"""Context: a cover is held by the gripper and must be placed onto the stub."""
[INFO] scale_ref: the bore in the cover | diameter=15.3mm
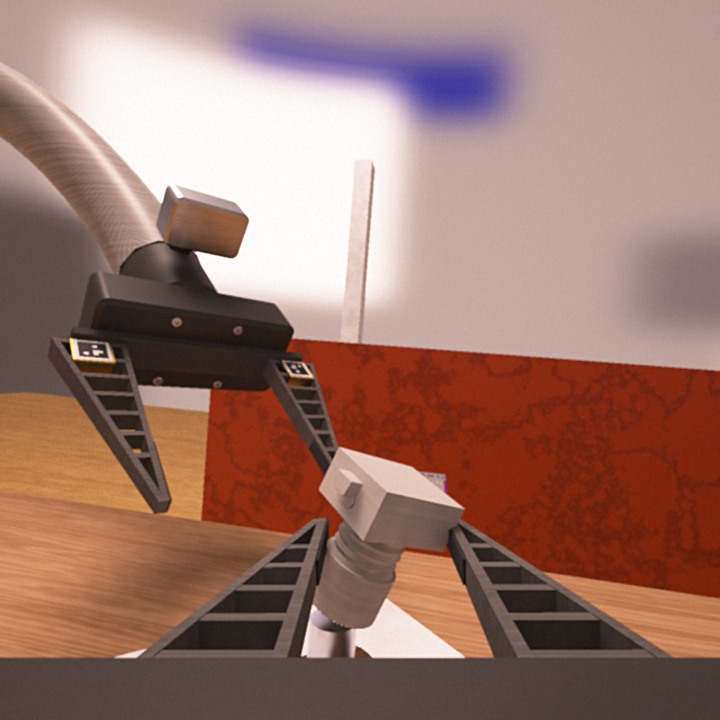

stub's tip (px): (333, 618)
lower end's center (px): (340, 601)
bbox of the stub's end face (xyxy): [310, 606, 357, 632]
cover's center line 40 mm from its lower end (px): (398, 483)
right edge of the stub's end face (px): (357, 620)
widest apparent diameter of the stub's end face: 48 px
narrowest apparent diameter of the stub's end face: 26 px
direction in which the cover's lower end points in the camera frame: [-0.43, 0.90, 0.07]
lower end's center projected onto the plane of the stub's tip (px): (339, 617)
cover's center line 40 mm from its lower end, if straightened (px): (350, 469)
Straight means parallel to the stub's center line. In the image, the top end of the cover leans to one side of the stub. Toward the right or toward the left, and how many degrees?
Toward the right, 21°
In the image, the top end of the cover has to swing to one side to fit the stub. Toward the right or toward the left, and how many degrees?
Toward the left, 21°
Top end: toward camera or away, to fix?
away
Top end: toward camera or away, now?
toward
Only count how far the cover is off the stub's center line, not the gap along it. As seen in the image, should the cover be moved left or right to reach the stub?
Left
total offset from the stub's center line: 2 mm
